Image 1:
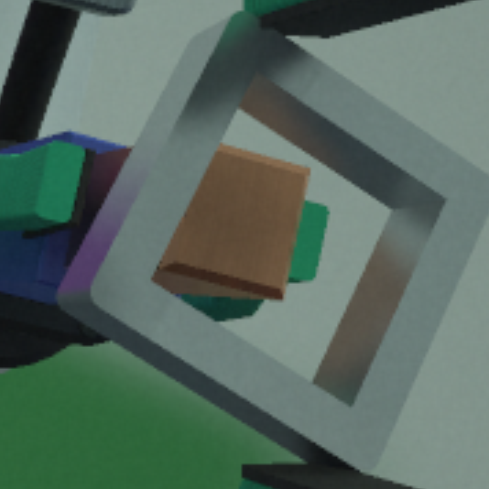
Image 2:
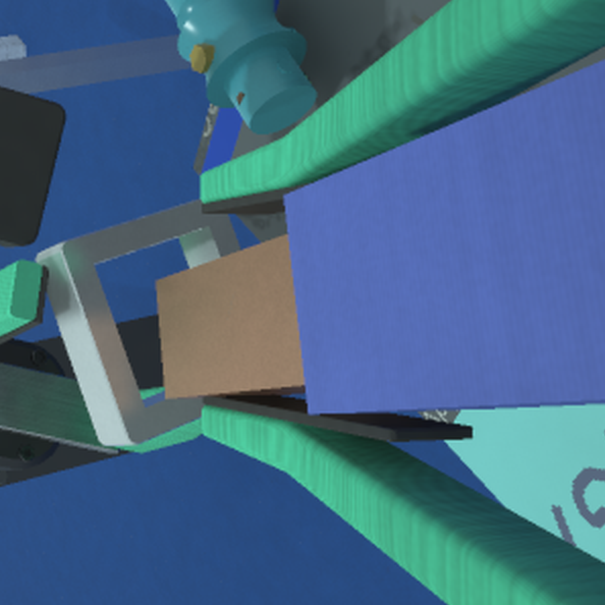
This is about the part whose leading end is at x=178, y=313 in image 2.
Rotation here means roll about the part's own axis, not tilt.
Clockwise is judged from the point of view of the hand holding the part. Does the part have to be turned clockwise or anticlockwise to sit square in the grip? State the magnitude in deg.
Anticlockwise, 31°
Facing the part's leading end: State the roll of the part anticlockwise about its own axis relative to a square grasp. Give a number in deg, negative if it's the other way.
+31
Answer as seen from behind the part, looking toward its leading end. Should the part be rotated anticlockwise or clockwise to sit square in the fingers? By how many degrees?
Anticlockwise, 31°
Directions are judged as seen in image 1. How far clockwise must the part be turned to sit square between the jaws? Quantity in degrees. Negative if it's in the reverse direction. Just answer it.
-31
